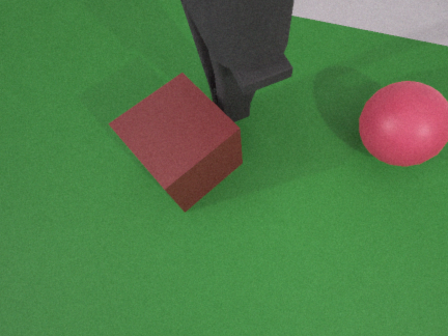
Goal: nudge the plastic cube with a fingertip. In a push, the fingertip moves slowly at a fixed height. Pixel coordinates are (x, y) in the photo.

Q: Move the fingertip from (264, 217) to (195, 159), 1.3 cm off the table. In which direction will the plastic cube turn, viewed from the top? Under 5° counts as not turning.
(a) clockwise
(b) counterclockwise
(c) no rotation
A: c
